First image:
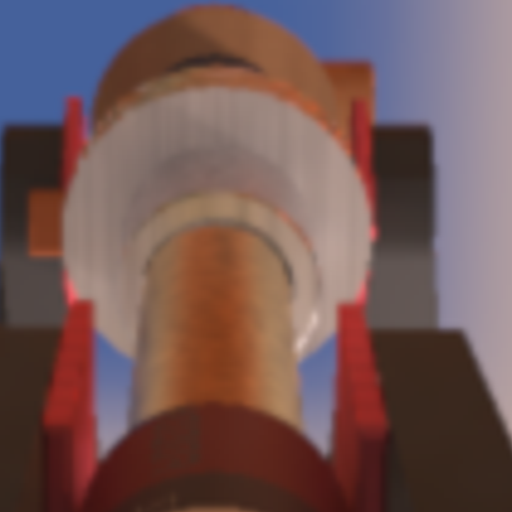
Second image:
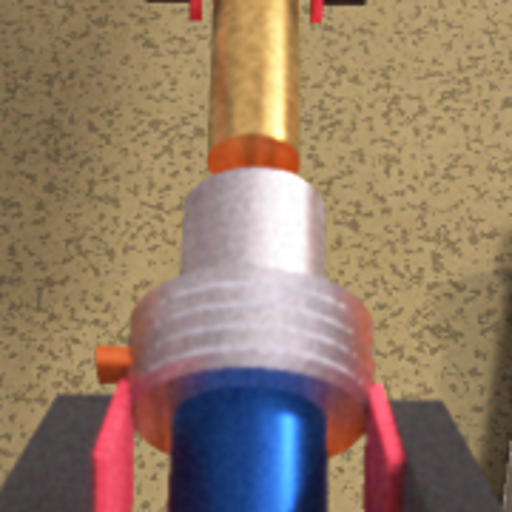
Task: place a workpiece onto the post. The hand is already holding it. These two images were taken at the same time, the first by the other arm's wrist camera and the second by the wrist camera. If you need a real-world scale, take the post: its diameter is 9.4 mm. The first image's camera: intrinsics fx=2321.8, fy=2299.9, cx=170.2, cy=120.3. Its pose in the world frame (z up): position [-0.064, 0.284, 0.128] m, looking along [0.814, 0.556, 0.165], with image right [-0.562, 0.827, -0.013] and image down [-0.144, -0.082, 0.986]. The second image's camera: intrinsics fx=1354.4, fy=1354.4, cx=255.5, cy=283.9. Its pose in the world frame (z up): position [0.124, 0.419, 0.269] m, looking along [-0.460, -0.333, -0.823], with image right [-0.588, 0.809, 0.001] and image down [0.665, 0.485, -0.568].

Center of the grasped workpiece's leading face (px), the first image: [218, 290]
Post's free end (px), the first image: [215, 296]
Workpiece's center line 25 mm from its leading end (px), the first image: [216, 200]
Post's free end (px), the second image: [253, 163]
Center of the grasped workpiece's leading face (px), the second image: [254, 208]
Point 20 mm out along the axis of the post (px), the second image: [250, 335]
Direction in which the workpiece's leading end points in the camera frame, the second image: [0.02, -0.85, 0.53]
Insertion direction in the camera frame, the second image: [0.01, -0.85, 0.53]
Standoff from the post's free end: 6.7 mm
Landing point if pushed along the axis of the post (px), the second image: [255, 153]
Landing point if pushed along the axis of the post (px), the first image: [217, 319]
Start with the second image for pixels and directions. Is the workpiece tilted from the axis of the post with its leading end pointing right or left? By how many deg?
0°
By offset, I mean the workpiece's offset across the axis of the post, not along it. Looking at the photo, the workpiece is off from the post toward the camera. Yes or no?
Yes
